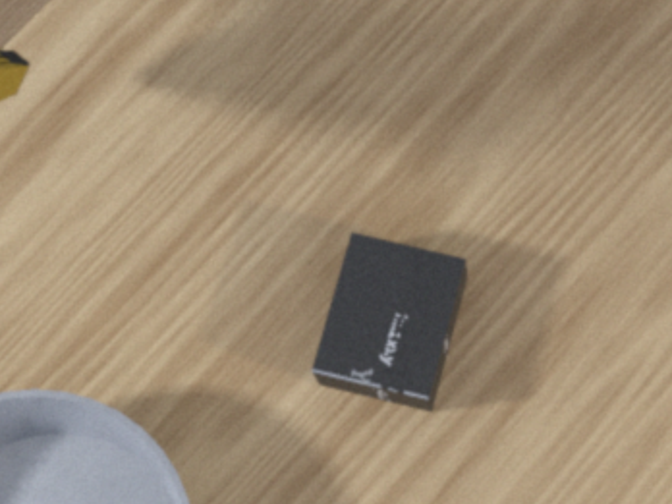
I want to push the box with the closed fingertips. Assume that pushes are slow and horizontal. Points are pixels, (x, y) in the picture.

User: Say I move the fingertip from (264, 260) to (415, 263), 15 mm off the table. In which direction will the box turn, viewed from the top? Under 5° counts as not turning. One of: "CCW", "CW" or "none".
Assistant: CW
